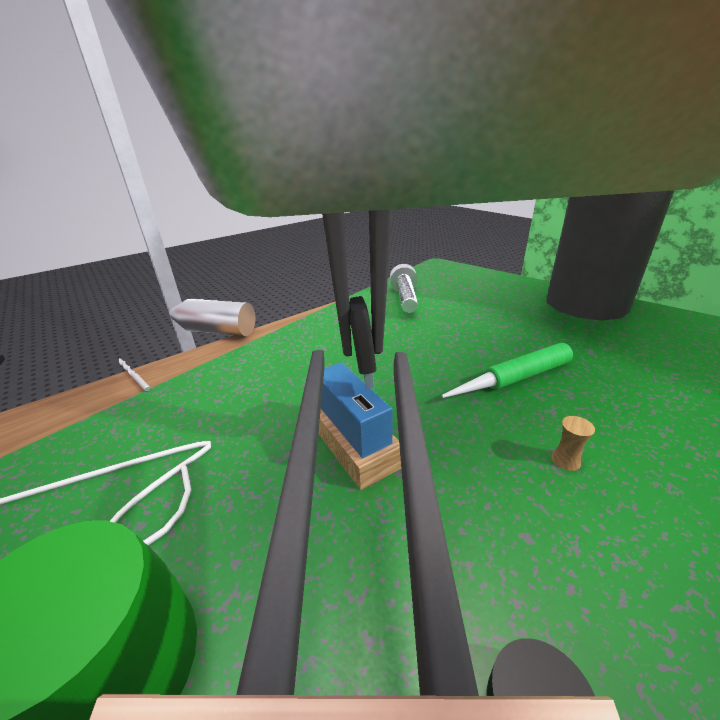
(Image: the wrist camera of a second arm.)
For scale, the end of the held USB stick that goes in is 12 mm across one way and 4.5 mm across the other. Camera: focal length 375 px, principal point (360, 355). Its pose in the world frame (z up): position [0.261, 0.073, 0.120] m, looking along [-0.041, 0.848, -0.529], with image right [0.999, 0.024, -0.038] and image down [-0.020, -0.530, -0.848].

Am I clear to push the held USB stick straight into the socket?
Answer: No. Tilt the held USB stick's top 5° right and 6° farther from the camera, pivoting on its leading end. Twist it 26° counterclockwise, as seen from its top. Move the held USB stick 4 mm left and 8 mm closer to the camera. Then guide it straight in.
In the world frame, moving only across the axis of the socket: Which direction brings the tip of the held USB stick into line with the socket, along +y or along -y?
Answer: -y
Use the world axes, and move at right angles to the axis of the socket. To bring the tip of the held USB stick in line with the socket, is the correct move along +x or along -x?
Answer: -x
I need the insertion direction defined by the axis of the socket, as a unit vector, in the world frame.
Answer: [0.00, 0.00, -1.00]
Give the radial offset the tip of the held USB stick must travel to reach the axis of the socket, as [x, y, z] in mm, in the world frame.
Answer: [-3.3, -8.4, 0.0]
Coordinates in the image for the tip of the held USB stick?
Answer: (369, 380)
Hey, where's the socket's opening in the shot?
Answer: (363, 402)
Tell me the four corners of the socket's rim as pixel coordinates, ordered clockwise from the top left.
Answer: (352, 398), (360, 394), (373, 407), (365, 410)
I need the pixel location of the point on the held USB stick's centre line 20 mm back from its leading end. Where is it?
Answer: (364, 351)
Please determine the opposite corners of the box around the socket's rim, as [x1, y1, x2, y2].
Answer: [352, 394, 373, 410]
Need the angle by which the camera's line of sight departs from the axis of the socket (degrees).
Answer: 51
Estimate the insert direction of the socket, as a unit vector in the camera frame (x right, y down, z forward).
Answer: [0.04, 0.85, 0.53]
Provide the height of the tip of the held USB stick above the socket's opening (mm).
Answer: 8
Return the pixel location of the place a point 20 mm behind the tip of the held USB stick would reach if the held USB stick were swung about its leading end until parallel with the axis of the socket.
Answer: (368, 348)
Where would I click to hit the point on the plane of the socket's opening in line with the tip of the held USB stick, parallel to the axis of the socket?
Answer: (369, 392)
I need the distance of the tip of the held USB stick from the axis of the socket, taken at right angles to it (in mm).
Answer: 9
